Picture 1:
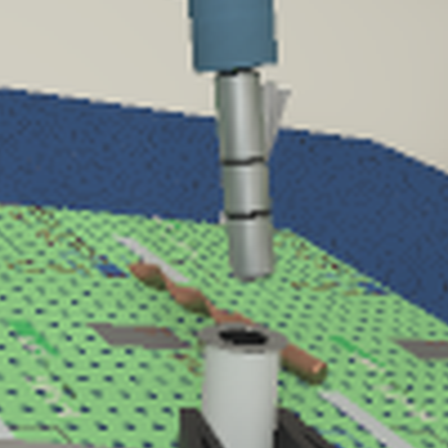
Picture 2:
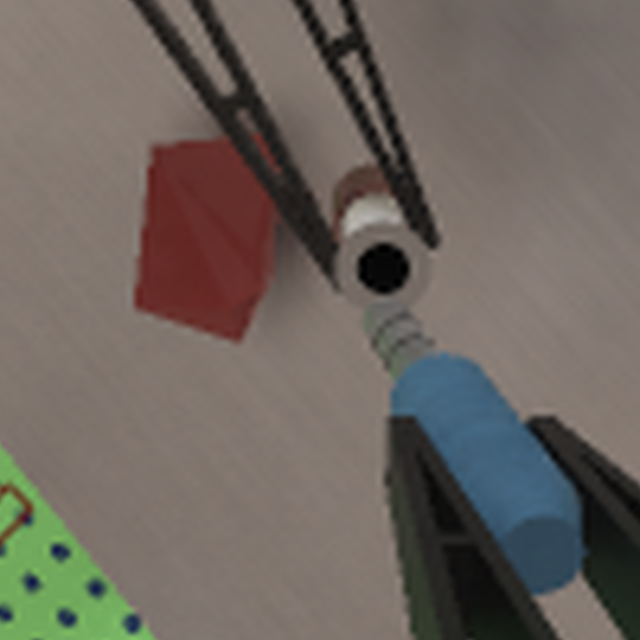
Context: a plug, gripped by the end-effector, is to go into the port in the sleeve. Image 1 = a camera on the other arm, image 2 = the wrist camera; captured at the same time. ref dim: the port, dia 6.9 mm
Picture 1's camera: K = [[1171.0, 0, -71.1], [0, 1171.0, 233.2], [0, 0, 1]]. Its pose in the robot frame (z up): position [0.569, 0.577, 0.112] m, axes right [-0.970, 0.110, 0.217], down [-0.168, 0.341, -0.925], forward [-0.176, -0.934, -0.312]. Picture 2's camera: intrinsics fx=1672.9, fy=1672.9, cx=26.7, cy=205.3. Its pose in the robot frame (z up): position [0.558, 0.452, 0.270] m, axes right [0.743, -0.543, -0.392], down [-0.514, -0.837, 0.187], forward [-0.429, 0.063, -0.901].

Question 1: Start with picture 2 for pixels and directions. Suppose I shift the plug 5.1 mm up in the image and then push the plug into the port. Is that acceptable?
Not yet. Tilt the plug's tail end 10° left and 5° up in the image, pivoting on its tip. Then make that move, and slide it straight in.
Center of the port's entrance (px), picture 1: (243, 337)
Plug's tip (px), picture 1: (253, 278)
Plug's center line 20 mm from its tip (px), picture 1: (241, 139)
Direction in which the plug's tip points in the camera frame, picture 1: [0.11, 0.99, 0.10]
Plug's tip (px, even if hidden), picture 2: (386, 319)
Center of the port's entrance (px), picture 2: (383, 268)
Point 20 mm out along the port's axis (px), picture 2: (388, 301)
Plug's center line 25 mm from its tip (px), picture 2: (431, 387)
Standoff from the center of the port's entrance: 7.3 mm
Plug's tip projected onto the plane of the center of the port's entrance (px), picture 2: (384, 306)
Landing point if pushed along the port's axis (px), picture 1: (250, 327)
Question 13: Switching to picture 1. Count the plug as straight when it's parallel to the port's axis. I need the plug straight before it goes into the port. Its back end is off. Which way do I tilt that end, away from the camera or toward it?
Toward the camera.
